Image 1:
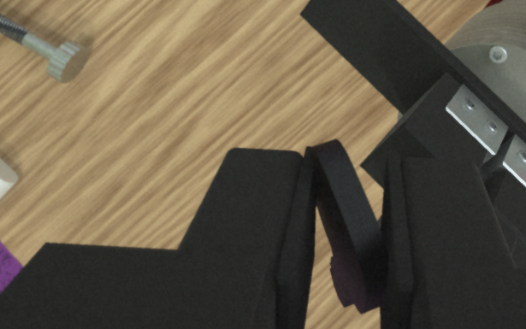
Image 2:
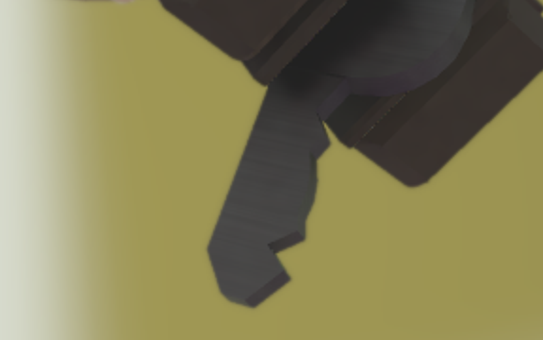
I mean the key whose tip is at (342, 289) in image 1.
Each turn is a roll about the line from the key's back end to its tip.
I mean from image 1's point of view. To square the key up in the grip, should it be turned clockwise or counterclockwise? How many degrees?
24 deg clockwise
